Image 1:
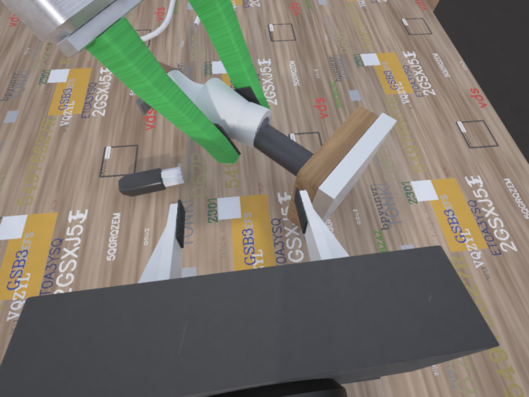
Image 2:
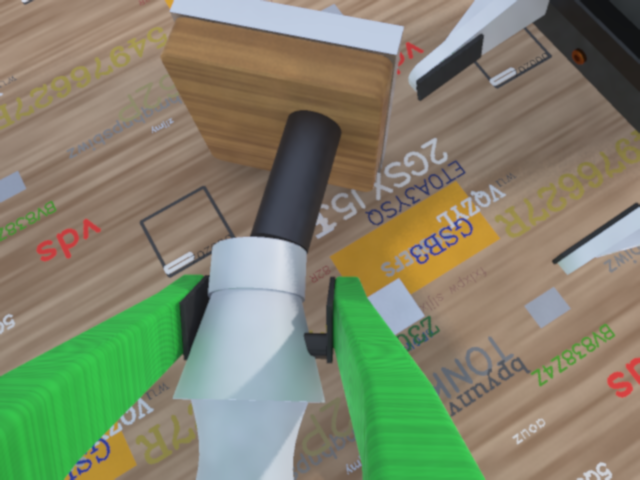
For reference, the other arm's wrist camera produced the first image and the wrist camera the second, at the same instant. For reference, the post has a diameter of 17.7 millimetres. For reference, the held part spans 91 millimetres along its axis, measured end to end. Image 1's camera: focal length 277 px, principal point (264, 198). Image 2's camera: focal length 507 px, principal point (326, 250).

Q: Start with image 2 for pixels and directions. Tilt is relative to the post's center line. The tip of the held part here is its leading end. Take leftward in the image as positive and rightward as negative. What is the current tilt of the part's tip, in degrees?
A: 12.9°
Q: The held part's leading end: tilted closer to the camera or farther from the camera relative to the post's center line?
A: Farther
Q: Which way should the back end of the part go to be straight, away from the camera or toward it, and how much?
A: Away from the camera, 3.1 degrees.
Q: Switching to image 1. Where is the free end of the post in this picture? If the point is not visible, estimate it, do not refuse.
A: (262, 136)
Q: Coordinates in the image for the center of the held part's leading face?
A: (263, 129)
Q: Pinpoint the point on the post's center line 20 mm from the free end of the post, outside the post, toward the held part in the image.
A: (239, 120)
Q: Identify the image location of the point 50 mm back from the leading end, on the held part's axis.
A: (199, 103)
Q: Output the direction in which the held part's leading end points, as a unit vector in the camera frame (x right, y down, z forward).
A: [0.90, 0.41, -0.18]
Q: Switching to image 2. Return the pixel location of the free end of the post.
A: (278, 244)
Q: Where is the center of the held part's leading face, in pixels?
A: (260, 251)
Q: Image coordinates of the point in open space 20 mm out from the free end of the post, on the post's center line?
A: (259, 310)
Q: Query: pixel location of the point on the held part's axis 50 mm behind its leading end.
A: (248, 432)
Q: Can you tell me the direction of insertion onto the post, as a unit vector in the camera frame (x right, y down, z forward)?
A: [0.25, -0.93, 0.28]
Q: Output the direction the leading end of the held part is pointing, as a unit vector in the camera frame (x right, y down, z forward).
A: [0.02, -0.96, 0.30]
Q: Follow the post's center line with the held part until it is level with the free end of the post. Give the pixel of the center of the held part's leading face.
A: (263, 241)
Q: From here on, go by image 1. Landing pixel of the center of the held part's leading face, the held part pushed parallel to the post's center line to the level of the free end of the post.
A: (266, 132)
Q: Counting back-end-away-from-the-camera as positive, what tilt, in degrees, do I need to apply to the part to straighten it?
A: 7.3 degrees
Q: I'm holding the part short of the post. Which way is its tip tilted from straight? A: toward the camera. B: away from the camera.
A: B
